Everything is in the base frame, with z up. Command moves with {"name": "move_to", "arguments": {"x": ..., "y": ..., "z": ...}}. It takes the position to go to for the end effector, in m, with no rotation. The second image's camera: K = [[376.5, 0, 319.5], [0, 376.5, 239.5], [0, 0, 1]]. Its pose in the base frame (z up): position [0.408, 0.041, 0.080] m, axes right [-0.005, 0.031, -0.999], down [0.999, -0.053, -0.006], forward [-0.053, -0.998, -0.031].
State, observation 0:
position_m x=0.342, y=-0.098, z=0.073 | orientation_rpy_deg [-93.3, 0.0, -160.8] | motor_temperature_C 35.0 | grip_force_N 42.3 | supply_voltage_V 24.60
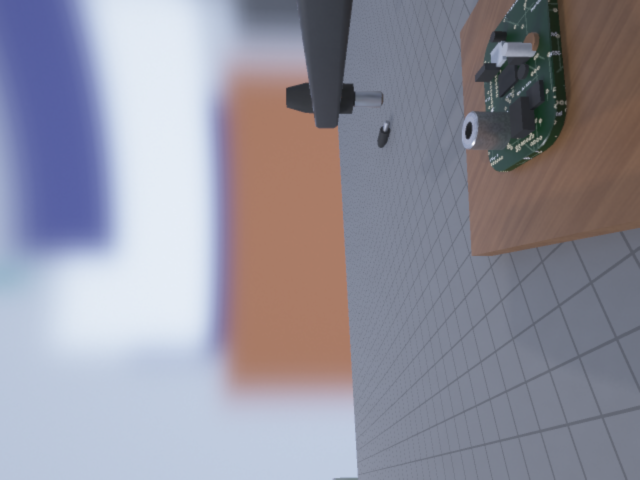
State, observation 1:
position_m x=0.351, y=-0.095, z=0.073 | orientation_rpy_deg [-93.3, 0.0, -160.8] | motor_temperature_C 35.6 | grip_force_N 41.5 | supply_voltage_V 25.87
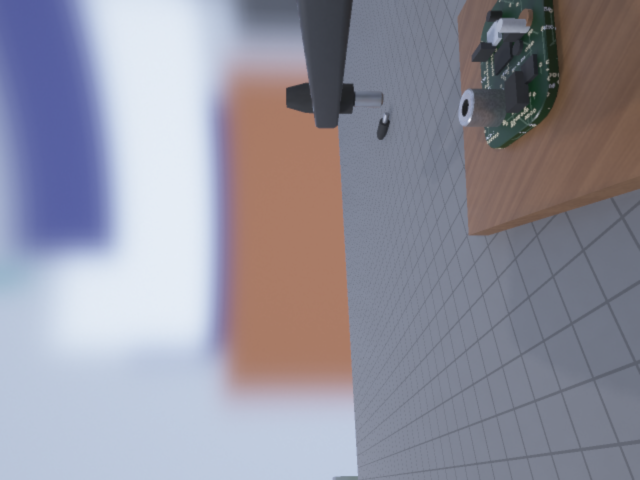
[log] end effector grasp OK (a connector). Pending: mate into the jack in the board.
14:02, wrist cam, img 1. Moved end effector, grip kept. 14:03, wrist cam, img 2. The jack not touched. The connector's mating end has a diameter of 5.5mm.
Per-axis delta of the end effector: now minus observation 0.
x=0.009, y=0.003, z=0.000

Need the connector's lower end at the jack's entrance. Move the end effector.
{"name": "move_to", "arguments": {"x": 0.355, "y": -0.092, "z": 0.044}}
